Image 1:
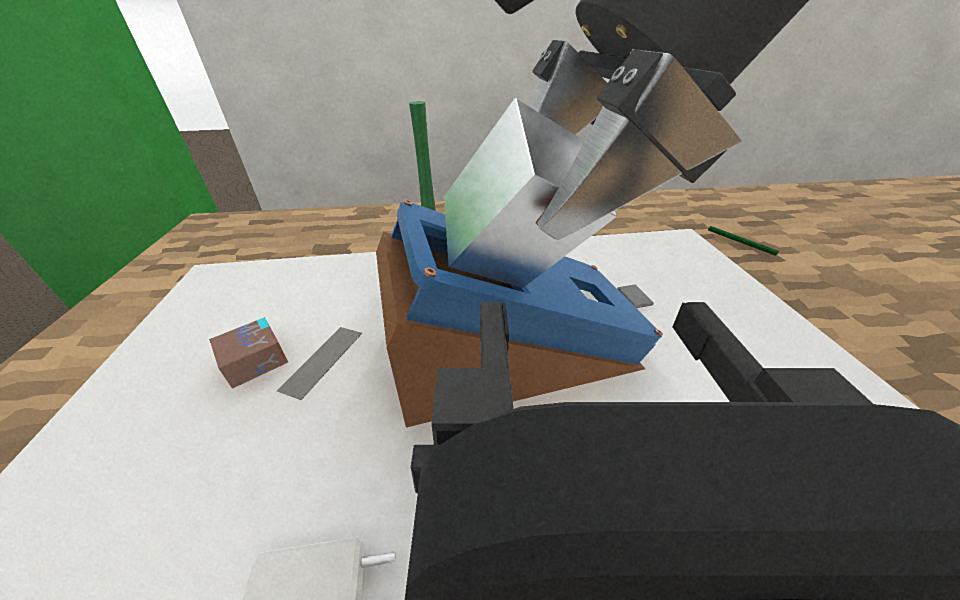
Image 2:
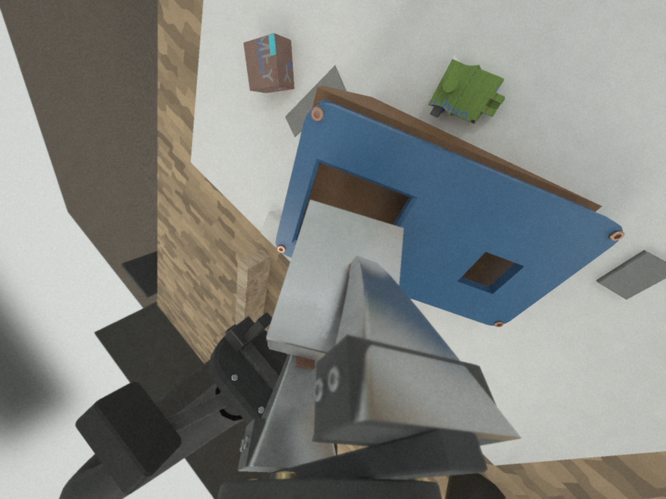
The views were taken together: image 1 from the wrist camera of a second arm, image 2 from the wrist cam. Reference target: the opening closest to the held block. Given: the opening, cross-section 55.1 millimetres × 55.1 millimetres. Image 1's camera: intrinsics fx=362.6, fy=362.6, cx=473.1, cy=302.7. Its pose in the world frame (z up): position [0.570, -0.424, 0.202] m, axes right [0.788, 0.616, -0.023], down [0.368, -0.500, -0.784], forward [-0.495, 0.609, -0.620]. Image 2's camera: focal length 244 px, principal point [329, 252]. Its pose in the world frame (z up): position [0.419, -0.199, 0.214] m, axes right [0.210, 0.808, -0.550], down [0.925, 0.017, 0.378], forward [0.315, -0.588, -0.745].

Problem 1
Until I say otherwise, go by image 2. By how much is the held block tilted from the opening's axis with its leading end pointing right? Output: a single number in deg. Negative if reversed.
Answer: 3.1
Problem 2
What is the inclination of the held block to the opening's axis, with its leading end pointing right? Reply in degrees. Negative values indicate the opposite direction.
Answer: 3.1
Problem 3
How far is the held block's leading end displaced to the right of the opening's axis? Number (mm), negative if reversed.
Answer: -0.6
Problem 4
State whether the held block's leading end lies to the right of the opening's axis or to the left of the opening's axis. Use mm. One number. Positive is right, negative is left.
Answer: -0.6
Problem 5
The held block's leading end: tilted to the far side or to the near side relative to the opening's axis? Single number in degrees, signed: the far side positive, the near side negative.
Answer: -24.5
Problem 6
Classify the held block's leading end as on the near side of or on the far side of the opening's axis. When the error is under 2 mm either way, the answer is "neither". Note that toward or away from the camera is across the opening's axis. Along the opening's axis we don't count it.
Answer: Far side
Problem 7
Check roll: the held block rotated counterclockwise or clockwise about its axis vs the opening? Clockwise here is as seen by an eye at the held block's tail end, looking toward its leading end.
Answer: Counterclockwise
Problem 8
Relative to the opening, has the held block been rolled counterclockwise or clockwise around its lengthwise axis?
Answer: Counterclockwise
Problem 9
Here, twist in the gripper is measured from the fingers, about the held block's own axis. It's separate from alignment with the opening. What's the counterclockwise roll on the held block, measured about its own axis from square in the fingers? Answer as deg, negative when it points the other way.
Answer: 11.0
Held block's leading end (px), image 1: [483, 242]
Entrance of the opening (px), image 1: [473, 255]
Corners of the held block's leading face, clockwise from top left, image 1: [443, 197], [511, 223], [522, 288], [448, 267]
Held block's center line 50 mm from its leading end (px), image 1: [541, 182]
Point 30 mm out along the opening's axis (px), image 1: [495, 210]
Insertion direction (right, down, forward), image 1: [-0.43, 0.78, 0.46]
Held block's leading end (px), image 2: [345, 237]
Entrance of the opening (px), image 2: [348, 222]
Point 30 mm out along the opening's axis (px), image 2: [344, 251]
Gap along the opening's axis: 10.8 mm
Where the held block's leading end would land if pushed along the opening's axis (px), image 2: [346, 227]
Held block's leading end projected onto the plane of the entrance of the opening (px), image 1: [475, 258]
